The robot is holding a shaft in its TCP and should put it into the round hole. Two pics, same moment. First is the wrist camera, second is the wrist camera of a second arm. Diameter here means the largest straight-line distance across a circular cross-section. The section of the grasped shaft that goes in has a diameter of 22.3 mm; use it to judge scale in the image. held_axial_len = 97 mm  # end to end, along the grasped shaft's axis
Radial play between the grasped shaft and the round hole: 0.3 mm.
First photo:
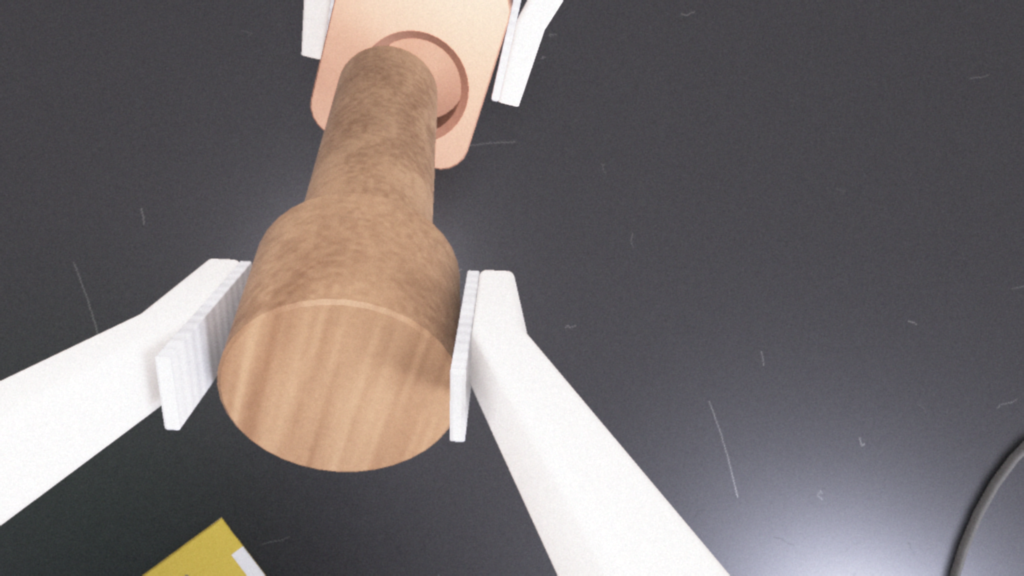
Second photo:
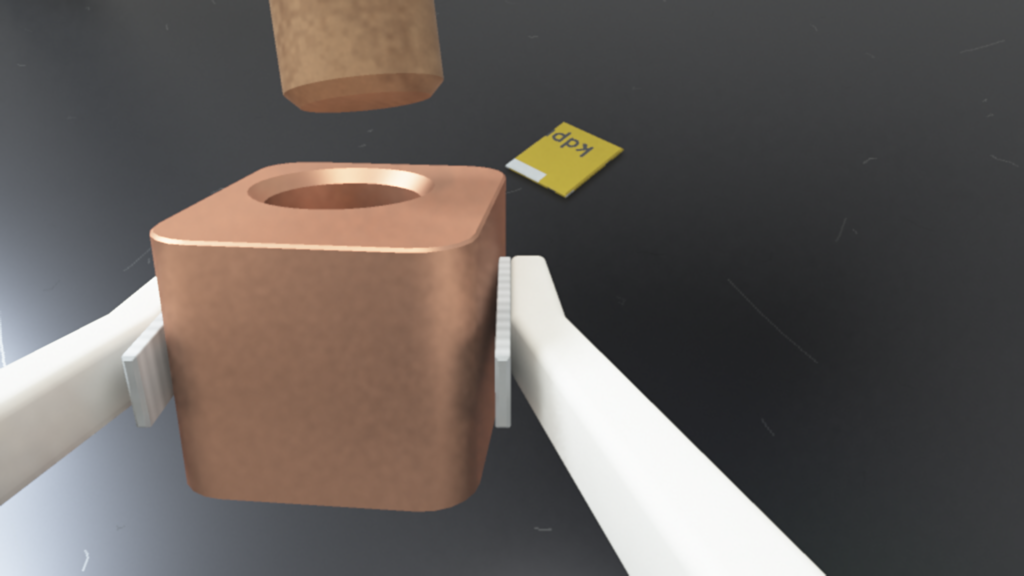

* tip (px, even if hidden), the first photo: [388, 90]
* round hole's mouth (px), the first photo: [413, 88]
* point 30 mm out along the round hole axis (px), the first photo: [395, 112]
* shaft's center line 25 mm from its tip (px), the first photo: [380, 141]
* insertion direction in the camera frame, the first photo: [0.01, -0.39, 0.92]
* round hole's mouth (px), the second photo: [342, 186]
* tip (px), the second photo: [366, 102]
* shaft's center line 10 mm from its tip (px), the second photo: [356, 29]
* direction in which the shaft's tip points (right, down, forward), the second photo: [0.12, 0.99, 0.11]
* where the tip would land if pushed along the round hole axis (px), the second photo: [371, 187]
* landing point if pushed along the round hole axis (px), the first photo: [396, 81]

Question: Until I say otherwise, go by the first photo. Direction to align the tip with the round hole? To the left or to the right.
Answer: right

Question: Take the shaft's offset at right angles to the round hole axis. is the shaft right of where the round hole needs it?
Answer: no

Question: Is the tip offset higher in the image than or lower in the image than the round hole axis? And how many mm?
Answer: 1.6 mm higher

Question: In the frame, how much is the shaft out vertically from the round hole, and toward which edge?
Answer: 1.6 mm, toward the top edge

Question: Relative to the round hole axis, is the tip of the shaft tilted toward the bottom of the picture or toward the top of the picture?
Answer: up

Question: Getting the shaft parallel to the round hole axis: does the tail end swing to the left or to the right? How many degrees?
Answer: 4° left

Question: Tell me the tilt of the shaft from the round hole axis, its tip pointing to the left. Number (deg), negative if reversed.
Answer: 4
